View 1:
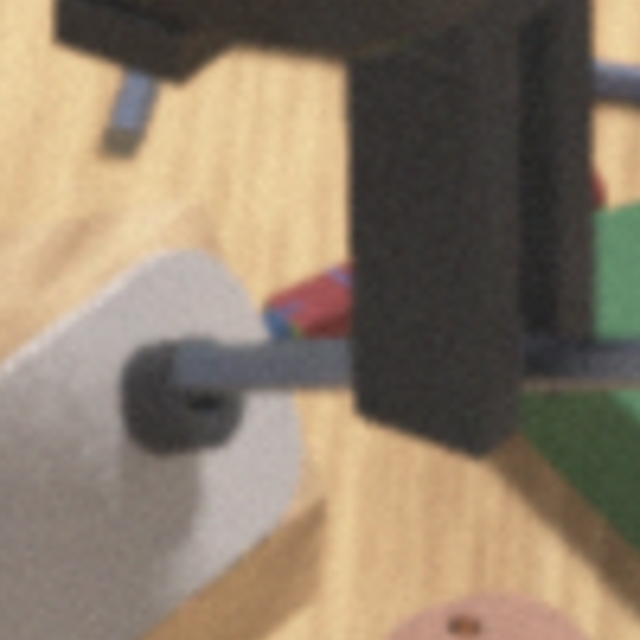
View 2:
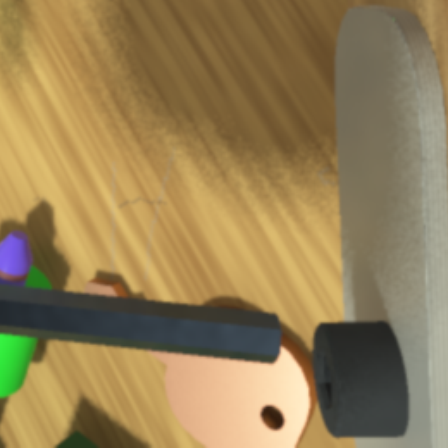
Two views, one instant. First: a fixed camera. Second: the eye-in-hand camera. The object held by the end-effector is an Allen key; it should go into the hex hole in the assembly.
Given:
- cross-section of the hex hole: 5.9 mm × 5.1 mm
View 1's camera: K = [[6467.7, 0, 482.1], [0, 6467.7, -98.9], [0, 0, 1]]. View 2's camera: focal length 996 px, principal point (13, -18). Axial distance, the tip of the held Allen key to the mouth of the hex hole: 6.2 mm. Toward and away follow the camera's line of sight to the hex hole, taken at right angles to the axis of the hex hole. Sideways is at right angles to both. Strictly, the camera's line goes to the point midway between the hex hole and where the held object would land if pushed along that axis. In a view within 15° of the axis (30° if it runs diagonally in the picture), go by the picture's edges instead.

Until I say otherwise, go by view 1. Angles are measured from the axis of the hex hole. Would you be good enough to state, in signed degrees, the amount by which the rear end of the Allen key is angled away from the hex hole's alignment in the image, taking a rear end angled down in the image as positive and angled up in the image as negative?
+5°
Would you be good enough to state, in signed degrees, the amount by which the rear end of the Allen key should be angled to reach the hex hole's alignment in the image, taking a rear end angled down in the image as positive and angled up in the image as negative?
-5°
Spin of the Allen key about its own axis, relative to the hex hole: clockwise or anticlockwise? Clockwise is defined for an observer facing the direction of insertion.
Anticlockwise
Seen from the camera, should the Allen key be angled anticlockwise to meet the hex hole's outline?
No
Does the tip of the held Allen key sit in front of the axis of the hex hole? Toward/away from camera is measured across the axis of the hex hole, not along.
Yes
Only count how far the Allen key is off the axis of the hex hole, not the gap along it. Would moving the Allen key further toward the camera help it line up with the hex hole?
No
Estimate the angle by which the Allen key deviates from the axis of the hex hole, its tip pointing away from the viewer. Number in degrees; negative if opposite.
+5
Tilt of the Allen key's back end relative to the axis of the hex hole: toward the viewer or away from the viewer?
Toward
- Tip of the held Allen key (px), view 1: (189, 367)
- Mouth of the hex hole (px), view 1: (208, 392)
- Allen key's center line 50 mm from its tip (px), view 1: (520, 364)
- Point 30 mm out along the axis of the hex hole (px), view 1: (415, 363)
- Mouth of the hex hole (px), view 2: (324, 379)
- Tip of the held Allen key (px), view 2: (277, 339)
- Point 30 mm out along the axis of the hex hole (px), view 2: (63, 383)
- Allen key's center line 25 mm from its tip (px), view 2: (50, 314)
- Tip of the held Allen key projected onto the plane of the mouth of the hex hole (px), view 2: (335, 337)
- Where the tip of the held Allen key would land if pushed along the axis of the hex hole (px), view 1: (148, 373)
